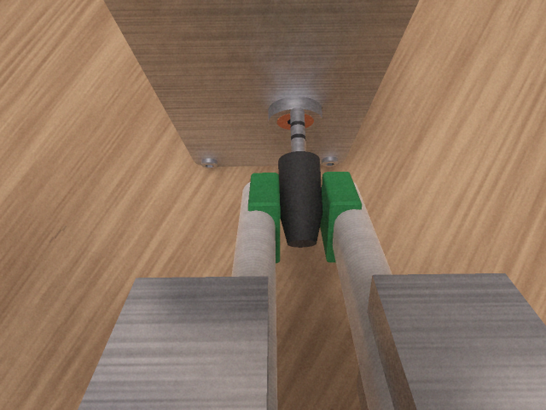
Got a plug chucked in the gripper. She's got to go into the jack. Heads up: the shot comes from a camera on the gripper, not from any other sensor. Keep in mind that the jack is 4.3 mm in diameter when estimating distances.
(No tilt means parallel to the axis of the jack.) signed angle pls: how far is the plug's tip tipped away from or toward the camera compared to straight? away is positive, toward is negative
+6°

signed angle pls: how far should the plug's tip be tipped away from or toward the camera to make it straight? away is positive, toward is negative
-6°

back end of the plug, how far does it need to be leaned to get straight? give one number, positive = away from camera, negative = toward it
+6°

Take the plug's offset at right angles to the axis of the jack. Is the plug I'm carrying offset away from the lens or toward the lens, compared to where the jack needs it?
It's offset toward the lens.
